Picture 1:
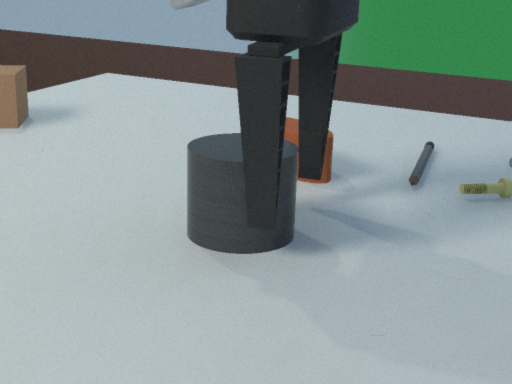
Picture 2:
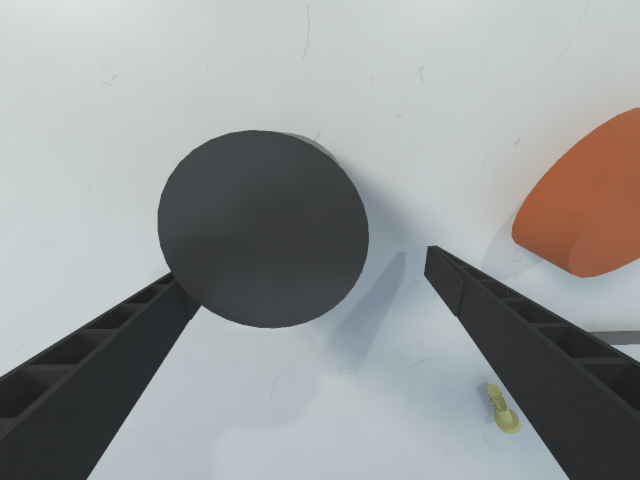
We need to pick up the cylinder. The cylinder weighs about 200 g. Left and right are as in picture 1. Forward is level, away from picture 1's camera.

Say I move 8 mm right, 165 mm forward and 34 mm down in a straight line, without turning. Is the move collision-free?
No
